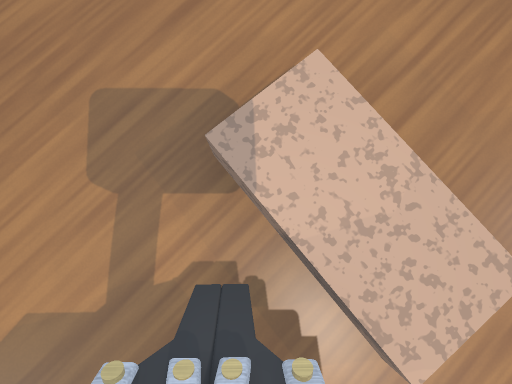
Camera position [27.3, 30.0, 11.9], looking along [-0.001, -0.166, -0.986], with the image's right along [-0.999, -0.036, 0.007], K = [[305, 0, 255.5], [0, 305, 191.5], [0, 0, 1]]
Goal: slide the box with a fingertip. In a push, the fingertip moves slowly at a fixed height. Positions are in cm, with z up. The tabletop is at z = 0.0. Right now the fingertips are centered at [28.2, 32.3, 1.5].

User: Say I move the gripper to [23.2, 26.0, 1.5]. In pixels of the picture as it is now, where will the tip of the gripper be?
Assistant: [369, 132]

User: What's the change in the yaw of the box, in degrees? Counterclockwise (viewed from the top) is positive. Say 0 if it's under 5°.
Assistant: -33

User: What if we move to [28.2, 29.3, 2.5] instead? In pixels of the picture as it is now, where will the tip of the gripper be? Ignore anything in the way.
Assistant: [225, 219]

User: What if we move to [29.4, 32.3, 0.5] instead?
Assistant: [191, 304]

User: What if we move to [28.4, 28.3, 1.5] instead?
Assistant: [222, 190]

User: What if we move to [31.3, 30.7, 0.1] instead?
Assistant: [147, 258]
